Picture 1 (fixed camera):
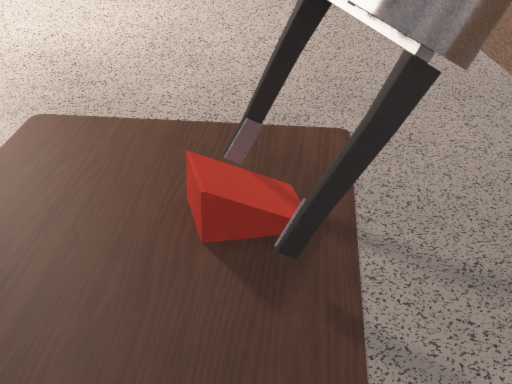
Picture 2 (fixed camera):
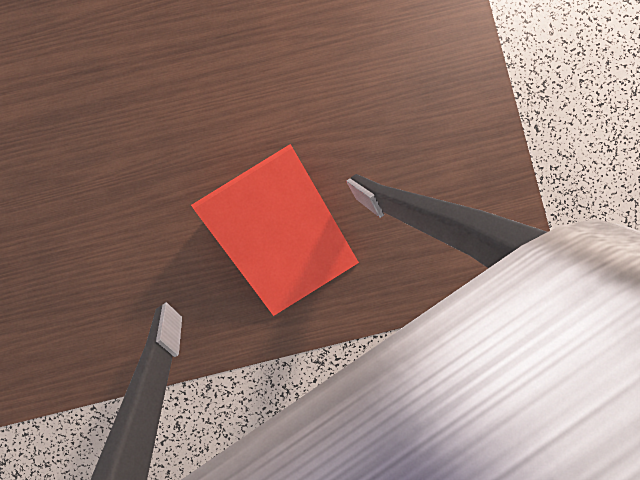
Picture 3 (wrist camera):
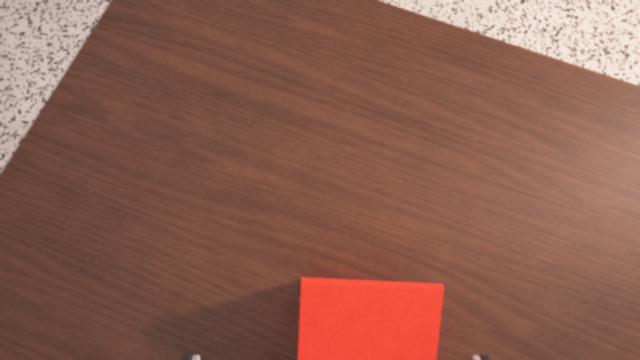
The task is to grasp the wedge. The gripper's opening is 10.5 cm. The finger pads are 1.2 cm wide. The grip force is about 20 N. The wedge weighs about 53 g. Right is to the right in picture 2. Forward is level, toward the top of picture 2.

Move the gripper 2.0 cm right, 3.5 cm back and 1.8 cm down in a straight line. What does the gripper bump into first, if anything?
The table
